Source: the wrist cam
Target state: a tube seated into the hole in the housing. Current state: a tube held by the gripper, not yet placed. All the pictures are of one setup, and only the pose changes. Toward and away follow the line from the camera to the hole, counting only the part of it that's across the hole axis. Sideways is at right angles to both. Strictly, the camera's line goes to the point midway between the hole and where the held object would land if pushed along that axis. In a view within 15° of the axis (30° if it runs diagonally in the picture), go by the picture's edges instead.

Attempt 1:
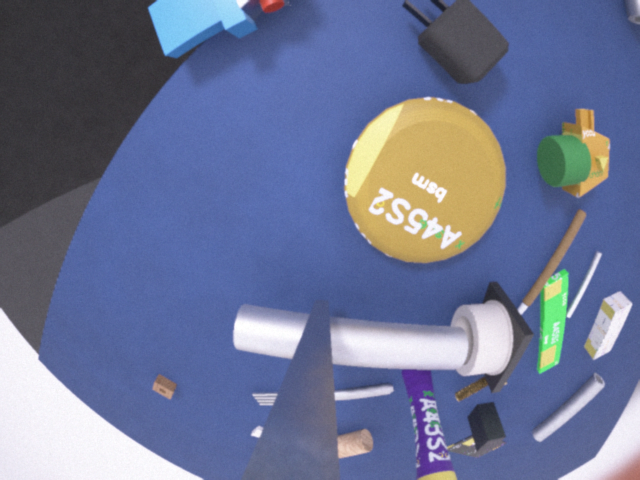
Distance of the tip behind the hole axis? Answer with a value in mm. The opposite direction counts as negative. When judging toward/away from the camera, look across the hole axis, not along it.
-4.1

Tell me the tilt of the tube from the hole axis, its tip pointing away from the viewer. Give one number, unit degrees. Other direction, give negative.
5.8
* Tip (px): [457, 347]
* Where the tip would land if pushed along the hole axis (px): [465, 347]
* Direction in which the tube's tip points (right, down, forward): [0.99, 0.13, -0.01]

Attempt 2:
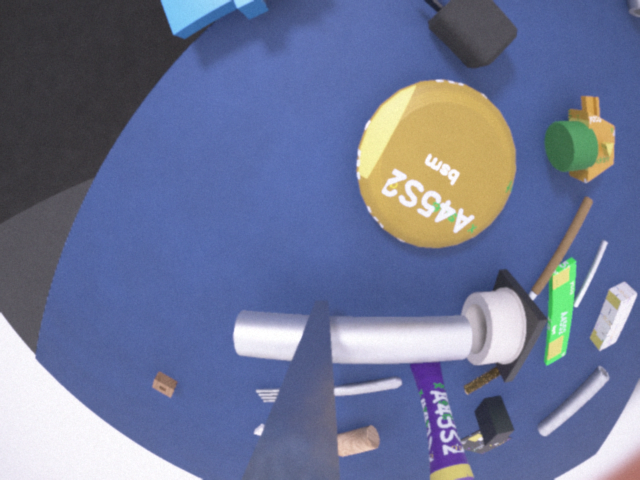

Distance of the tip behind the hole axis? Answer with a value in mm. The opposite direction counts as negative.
-4.2

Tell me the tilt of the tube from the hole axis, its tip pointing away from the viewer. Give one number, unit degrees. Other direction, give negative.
0.8
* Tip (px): [462, 337]
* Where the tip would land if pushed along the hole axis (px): [478, 335]
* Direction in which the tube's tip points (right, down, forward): [1.00, 0.03, -0.06]

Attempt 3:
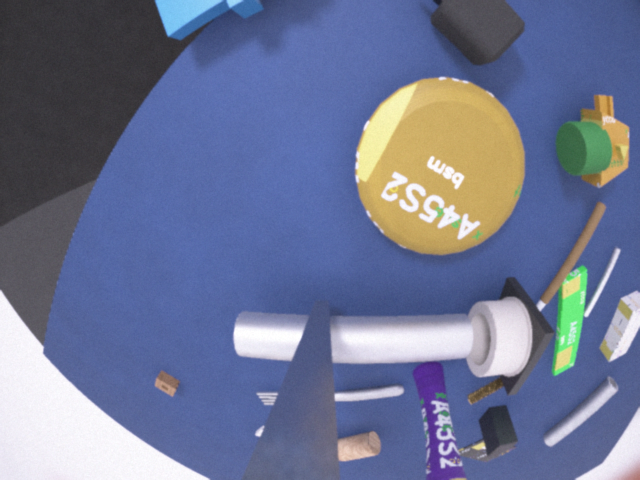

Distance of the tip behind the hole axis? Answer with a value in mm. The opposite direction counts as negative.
0.7

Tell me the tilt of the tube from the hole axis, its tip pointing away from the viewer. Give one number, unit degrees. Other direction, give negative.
1.9
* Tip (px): [463, 335]
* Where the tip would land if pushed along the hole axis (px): [478, 334]
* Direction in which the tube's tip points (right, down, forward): [1.00, 0.01, -0.07]

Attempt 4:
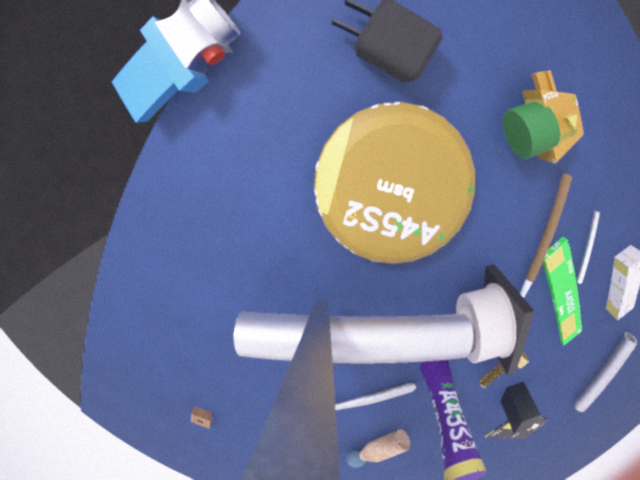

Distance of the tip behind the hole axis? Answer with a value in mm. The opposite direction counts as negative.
-11.7

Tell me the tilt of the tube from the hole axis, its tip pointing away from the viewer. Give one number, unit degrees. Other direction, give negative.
8.2
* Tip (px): [463, 335]
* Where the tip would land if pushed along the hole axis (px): [474, 332]
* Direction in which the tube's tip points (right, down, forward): [1.00, 0.01, -0.07]

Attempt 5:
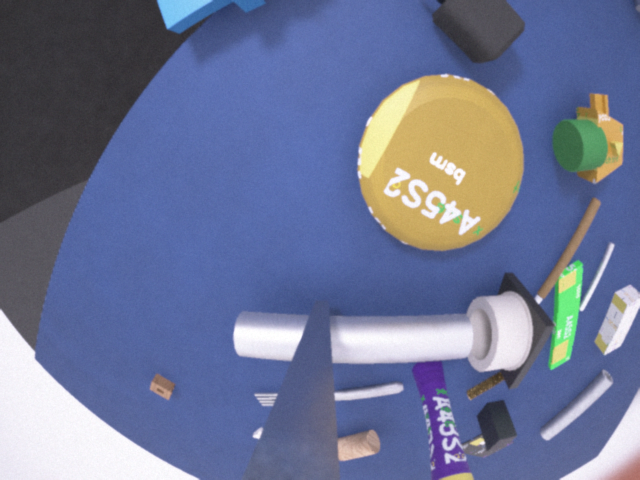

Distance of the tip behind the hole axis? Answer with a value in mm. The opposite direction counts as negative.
0.0

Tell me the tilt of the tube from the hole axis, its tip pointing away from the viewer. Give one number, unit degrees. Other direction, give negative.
0.0
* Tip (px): [463, 335]
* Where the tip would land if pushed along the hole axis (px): [479, 334]
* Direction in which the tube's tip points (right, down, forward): [1.00, 0.01, -0.07]

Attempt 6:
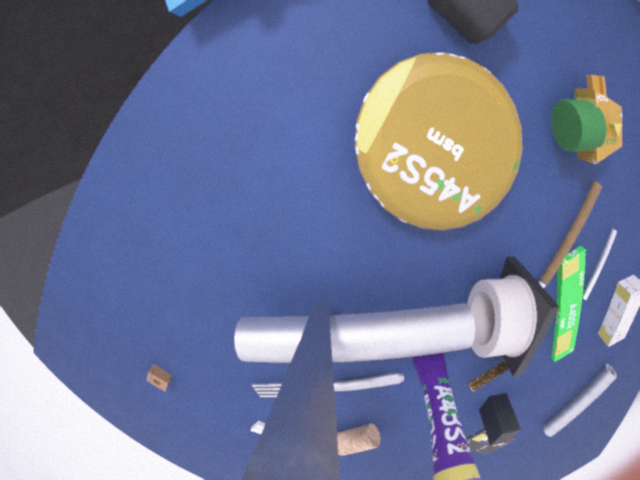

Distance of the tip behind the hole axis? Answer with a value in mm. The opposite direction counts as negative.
2.0

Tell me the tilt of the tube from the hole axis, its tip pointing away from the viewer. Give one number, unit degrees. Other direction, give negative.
-2.3
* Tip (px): [465, 326]
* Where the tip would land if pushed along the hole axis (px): [480, 324]
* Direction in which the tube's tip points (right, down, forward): [0.99, -0.07, -0.09]

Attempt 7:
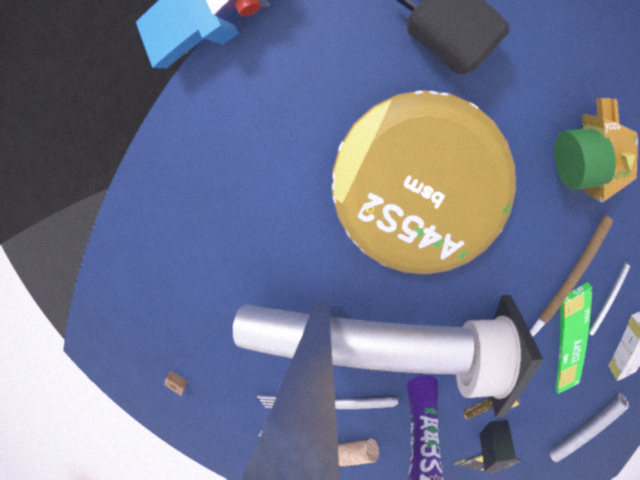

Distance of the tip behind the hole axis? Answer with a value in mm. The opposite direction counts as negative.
-7.1
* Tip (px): [465, 350]
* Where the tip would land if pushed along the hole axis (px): [471, 350]
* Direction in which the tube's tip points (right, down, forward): [0.97, 0.07, -0.21]

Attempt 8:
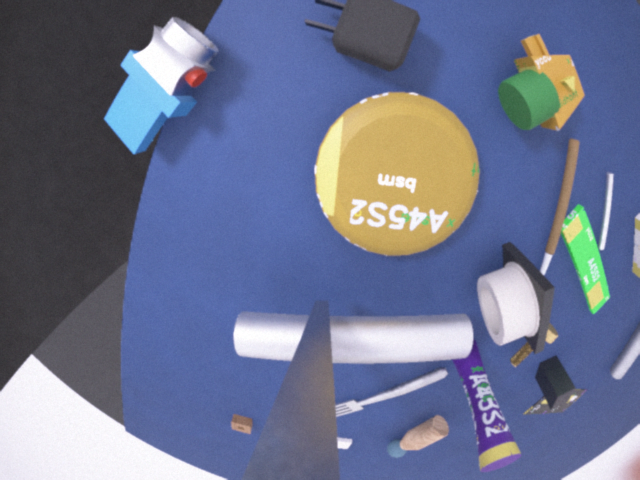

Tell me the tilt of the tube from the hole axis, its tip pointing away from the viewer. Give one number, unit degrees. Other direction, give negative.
16.3
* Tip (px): [463, 335]
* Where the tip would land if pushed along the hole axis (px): [496, 323]
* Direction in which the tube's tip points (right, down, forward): [1.00, 0.01, -0.07]
